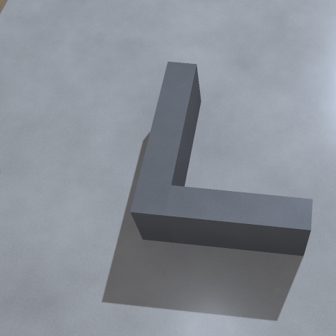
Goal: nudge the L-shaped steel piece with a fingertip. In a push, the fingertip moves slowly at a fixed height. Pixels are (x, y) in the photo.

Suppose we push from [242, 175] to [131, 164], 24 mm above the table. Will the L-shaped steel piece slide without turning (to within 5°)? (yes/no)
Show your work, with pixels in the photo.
In the photo, it goes mostly left.
The center of mass is at [198, 178]. Projected to the push's height, it's at [197, 171].
The push's line passes through the center of mass.
Pushing left, through the center of mass, slides it with almost no turn.
Answer: yes
